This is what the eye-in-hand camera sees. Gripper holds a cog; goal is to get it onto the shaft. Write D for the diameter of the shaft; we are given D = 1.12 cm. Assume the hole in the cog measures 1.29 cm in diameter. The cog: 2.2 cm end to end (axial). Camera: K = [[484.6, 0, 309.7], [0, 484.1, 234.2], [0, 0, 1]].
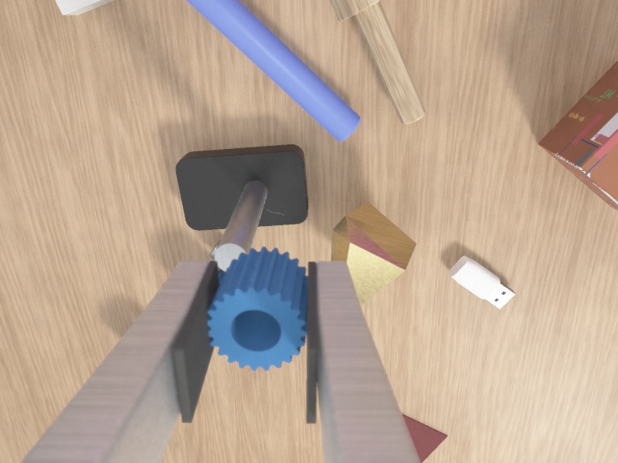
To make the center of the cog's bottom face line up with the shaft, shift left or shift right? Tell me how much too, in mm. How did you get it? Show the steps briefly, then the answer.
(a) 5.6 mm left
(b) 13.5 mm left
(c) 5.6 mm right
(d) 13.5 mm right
Leading end at (267, 285), shaft at (230, 258)
Gap along the axis ≈ 23.8 mm
Pushed straight on, it lands at (274, 250)
Its miss has a component of 39.9 px right
Scale that way ≈ 2.95 px/mm
Offset = 39.9 / 2.95 = 13.5 mm
Answer: b

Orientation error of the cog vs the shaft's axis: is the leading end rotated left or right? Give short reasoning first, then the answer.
Leading end at (267, 285)
20 mm back along its center line: (257, 326)
If it were straight, that would be at (259, 325)
The difference has a component of 2.3 px left
At about 3.89 px/mm, that's 2.3 / 3.89 = 0.6 mm
Its rear end leans asin(0.6 / 20) = 2° that way, so its leading end points right
Answer: right

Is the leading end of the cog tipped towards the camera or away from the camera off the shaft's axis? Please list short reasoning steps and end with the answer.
Leading end at (267, 285)
20 mm back along its center line: (257, 326)
If it were straight, that would be at (259, 325)
The difference has a component of 1.7 px away from the camera
At about 3.24 px/mm, that's 1.7 / 3.24 = 0.5 mm
Its rear end leans asin(0.5 / 20) = 1° that way, so its leading end points towards the camera
Answer: towards

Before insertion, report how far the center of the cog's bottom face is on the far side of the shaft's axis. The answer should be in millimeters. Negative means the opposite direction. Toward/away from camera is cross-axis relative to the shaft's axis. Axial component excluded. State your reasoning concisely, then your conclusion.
Leading end at (267, 285), shaft at (230, 258)
Gap along the axis ≈ 23.8 mm
Pushed straight on, it lands at (274, 250)
Its miss has a component of 19.5 px towards the camera
Scale that way ≈ 2.6 px/mm
Offset = 19.5 / 2.6 = 7.5 mm
Answer: -7.5

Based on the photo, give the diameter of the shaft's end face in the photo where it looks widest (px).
33 px

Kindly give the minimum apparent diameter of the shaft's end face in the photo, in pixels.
29 px

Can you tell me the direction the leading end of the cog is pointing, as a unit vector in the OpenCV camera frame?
[0.06, -0.43, 0.90]

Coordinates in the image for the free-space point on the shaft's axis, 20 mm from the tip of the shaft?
(219, 288)
